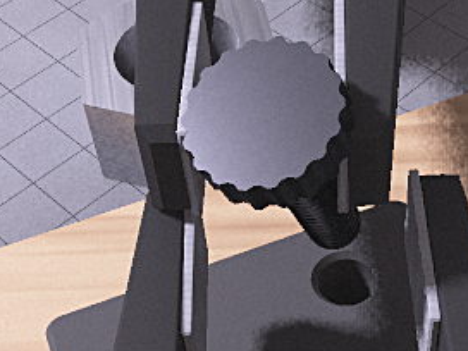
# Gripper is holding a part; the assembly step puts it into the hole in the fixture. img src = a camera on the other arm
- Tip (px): (335, 224)
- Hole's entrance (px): (346, 278)
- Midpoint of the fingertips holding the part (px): (265, 175)
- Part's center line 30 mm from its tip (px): (271, 127)
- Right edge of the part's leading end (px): (361, 221)
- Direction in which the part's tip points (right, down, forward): [0.28, 0.35, 0.89]
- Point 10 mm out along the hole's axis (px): (345, 235)
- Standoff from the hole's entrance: 13 mm
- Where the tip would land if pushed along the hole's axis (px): (336, 278)
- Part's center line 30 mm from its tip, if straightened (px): (330, 60)
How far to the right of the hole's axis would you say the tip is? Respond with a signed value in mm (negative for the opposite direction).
-1
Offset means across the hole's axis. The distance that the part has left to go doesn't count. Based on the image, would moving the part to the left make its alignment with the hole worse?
Yes
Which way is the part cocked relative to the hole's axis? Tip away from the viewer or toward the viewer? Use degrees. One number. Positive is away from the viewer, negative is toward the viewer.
+17
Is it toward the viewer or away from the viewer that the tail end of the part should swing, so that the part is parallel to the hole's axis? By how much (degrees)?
Away, 17°
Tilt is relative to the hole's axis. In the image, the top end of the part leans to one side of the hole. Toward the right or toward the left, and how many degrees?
Toward the left, 13°
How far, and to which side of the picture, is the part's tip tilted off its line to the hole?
13° to the right
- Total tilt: 22°
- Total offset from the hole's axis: 1 mm
